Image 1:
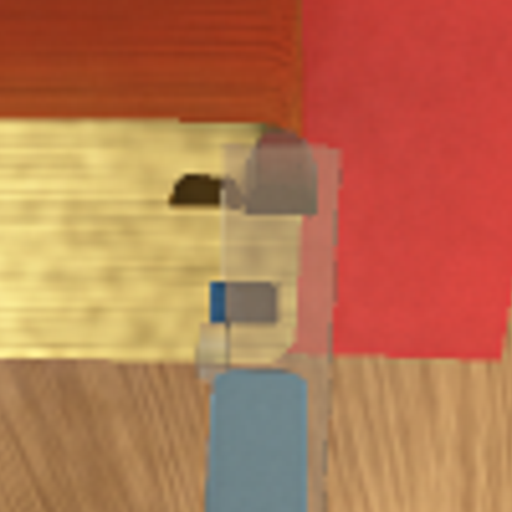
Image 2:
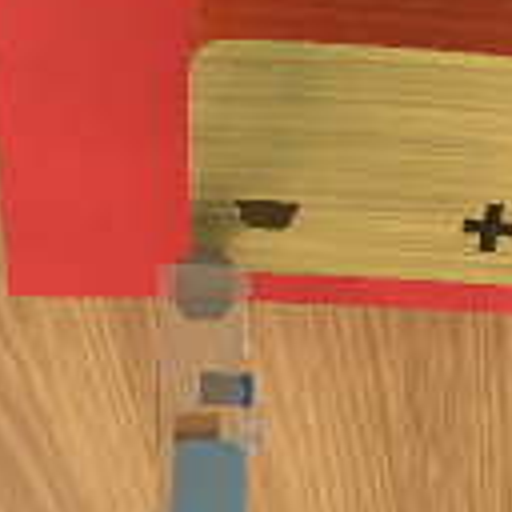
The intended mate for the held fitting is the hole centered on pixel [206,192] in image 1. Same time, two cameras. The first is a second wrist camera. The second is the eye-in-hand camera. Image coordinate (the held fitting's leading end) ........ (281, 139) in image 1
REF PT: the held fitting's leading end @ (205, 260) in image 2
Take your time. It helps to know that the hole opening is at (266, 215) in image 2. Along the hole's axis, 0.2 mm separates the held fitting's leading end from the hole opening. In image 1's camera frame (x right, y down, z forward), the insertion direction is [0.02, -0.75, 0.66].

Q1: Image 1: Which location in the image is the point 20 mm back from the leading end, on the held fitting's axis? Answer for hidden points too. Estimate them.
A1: (279, 262)
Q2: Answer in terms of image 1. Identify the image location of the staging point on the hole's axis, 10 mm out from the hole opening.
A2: (201, 252)
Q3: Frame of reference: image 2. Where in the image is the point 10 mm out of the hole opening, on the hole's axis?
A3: (268, 259)
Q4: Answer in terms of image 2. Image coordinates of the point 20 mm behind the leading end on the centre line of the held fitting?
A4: (200, 356)
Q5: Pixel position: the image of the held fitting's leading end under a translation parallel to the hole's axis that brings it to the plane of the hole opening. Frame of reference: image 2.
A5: (205, 259)
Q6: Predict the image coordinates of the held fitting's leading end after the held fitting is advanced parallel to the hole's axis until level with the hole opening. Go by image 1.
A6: (281, 138)
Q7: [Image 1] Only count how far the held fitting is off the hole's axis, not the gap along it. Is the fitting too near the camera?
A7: Yes
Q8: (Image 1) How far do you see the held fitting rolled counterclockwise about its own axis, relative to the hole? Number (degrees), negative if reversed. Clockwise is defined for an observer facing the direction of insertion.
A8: 0
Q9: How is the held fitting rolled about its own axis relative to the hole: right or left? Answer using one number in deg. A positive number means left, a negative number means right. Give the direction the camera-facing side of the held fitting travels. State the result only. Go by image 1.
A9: 0
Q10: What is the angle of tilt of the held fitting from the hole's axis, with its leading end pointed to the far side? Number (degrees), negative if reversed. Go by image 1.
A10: 0
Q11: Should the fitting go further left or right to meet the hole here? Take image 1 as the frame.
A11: left
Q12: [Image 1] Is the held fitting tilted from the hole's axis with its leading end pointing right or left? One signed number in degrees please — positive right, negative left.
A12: 0
